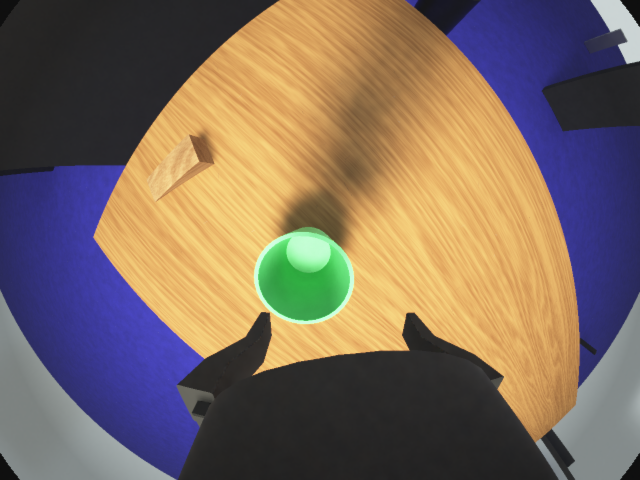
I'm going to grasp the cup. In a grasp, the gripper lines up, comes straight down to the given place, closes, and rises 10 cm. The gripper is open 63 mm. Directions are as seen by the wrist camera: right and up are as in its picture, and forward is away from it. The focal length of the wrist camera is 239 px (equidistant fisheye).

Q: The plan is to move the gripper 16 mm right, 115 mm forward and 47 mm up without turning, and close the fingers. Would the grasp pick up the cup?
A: No

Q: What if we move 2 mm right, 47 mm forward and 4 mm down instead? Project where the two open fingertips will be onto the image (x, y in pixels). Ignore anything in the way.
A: (288, 306) and (383, 307)

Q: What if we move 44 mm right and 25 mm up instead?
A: (366, 272) and (480, 270)
